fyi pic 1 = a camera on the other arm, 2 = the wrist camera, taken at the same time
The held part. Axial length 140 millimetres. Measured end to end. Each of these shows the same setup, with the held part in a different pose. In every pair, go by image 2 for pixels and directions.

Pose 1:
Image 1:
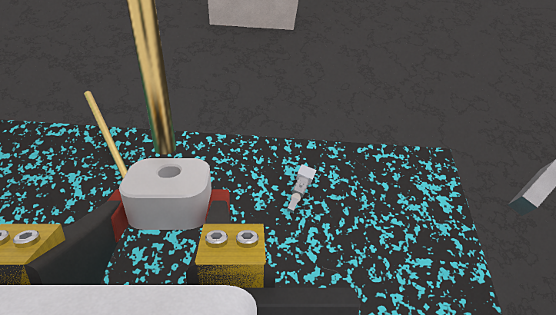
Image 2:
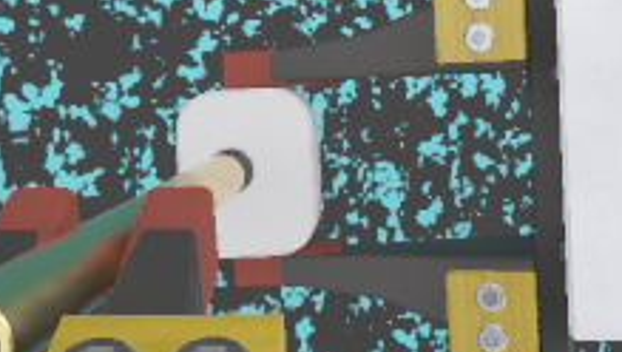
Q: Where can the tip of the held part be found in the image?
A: [222, 176]
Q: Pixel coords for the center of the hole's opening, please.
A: [230, 172]
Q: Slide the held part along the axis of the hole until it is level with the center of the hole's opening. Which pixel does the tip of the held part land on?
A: [230, 172]

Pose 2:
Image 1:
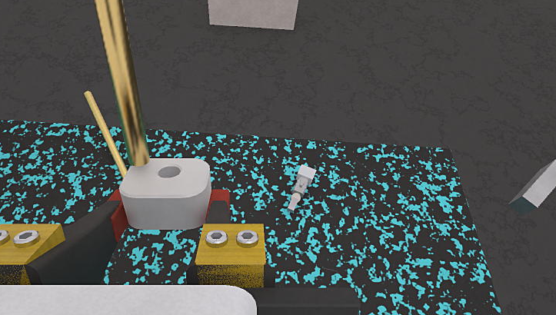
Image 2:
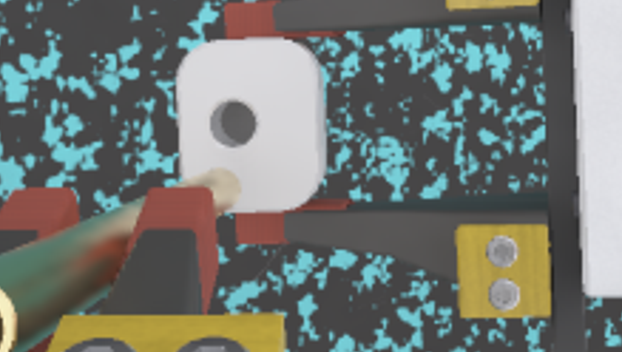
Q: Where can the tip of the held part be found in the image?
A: [219, 189]
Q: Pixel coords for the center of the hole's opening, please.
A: [232, 124]
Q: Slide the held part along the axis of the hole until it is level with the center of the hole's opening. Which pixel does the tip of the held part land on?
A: [221, 187]

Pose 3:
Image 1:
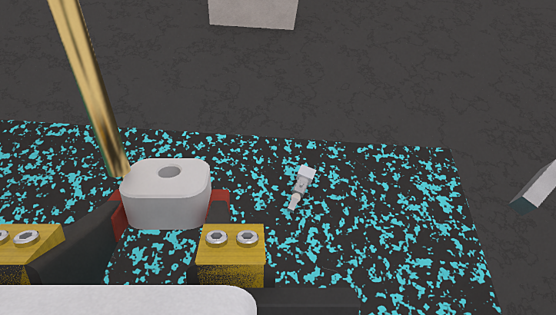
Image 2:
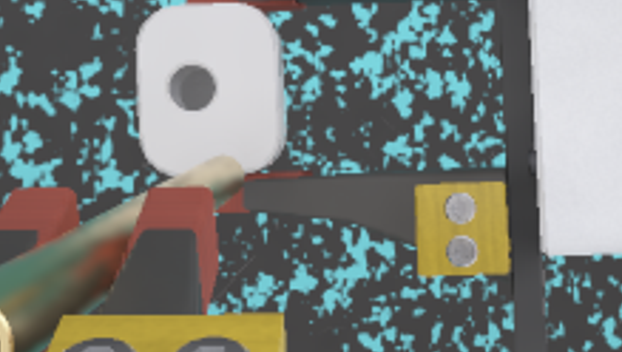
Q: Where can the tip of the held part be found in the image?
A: [222, 176]
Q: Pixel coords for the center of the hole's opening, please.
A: [191, 87]
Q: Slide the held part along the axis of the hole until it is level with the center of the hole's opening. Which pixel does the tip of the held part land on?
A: [224, 176]

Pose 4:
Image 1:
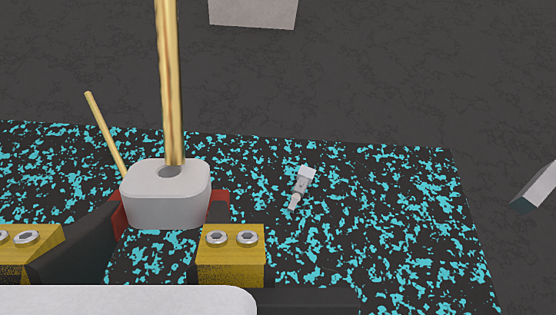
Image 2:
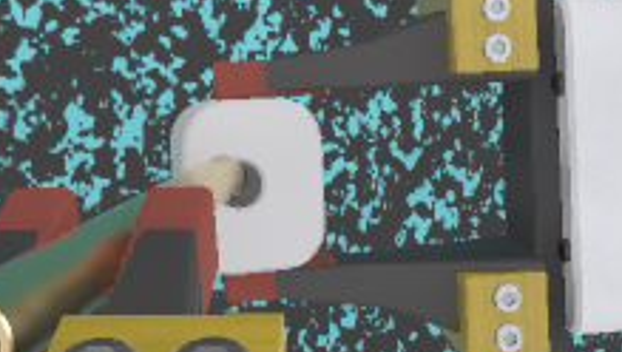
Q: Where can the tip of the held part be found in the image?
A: [222, 176]
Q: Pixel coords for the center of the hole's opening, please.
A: [239, 185]
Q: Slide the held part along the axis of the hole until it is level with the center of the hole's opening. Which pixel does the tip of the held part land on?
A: [221, 176]

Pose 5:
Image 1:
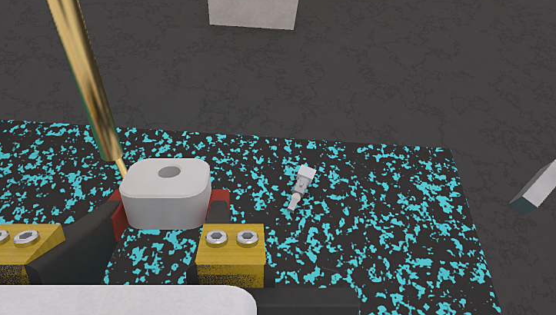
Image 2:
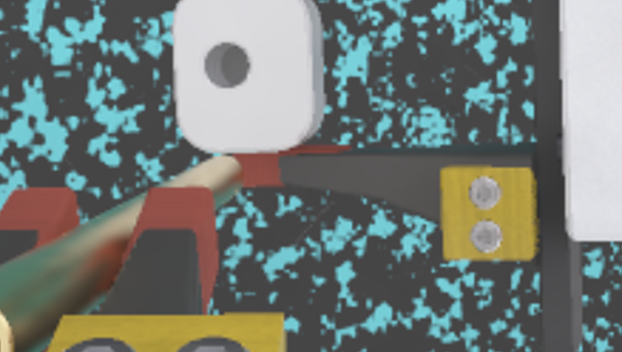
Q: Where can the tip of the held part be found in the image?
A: [222, 176]
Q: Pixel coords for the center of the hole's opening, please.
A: [226, 65]
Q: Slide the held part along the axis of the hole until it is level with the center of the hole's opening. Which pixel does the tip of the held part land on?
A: [231, 173]

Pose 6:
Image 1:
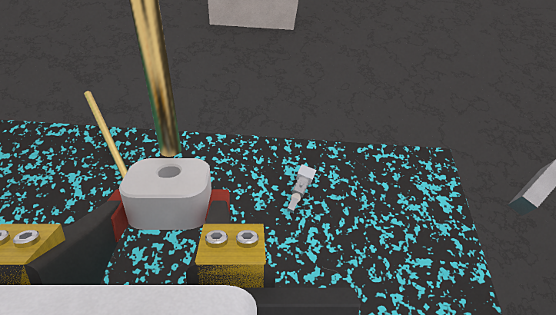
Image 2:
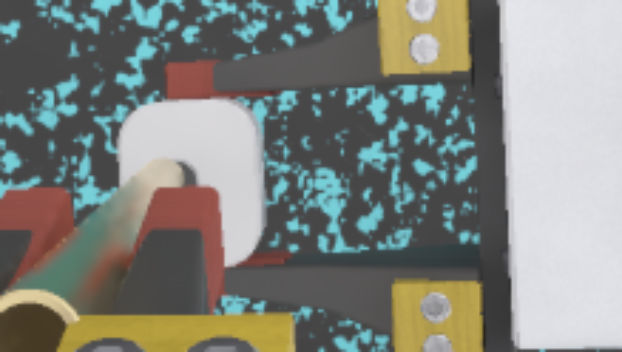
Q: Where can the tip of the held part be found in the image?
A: [162, 179]
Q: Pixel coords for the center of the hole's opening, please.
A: [173, 183]
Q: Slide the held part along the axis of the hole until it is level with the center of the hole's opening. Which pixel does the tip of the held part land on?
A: [168, 175]
